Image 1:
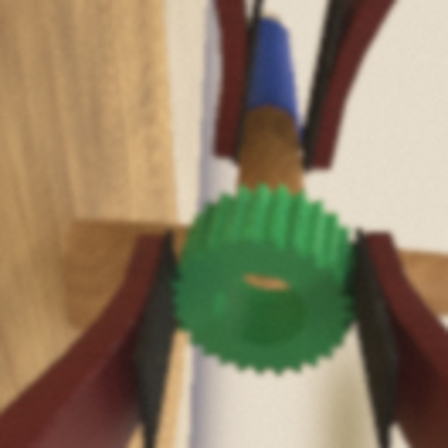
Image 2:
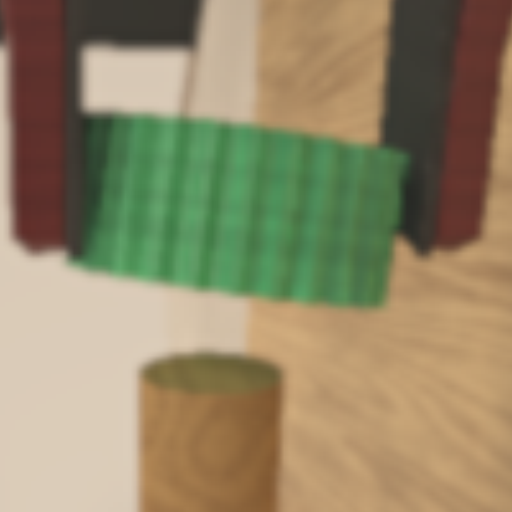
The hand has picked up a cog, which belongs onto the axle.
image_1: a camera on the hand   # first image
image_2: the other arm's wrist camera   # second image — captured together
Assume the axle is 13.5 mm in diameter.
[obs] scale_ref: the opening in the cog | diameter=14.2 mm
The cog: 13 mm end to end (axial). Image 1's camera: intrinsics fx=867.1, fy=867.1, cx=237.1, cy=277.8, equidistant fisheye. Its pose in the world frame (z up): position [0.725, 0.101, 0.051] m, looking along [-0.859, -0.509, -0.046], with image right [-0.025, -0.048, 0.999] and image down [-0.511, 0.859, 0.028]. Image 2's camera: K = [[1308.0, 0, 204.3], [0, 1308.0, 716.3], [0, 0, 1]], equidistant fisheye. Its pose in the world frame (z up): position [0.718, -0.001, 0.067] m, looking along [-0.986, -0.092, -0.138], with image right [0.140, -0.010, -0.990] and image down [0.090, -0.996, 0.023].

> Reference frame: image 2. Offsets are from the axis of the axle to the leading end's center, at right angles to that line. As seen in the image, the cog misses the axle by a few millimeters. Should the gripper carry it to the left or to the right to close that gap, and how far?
To the left, 1.0 mm
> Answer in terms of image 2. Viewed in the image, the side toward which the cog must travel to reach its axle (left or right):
Left
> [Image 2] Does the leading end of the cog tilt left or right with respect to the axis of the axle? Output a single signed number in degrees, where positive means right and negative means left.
-6.3
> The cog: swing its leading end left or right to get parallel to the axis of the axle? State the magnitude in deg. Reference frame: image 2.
Right, 6.3 degrees
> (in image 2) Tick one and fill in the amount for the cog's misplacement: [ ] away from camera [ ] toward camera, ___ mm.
Toward camera, 4.0 mm
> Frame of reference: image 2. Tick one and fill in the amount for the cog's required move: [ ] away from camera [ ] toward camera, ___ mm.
Away from camera, 4.0 mm
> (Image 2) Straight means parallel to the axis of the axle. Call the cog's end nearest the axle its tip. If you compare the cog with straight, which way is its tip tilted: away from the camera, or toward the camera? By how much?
Toward the camera, 9.7 degrees
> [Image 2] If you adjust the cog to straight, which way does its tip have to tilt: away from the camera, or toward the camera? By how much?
Away from the camera, 9.7 degrees
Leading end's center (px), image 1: [271, 255]
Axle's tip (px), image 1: [272, 248]
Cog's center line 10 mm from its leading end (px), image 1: [263, 296]
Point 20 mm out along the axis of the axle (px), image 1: [274, 313]
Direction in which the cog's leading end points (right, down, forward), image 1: [0.15, -0.65, 0.75]
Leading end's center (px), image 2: [225, 282]
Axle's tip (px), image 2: [211, 372]
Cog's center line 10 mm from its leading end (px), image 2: [240, 171]
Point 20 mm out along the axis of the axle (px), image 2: [217, 159]
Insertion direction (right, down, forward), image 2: [-0.02, 0.84, 0.54]
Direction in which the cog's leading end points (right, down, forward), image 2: [-0.13, 0.91, 0.39]
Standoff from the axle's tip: 9.6 mm
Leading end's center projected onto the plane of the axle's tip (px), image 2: [222, 385]
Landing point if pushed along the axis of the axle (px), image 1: [270, 227]
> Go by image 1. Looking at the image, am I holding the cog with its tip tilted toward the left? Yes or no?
No
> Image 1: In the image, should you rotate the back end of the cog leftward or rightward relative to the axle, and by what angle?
Rightward, 8.1°
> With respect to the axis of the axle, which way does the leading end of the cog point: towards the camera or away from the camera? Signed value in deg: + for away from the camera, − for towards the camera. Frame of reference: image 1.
-8.3
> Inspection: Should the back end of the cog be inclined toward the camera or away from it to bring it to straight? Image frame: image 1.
The back end should be inclined 8.3° toward the camera.
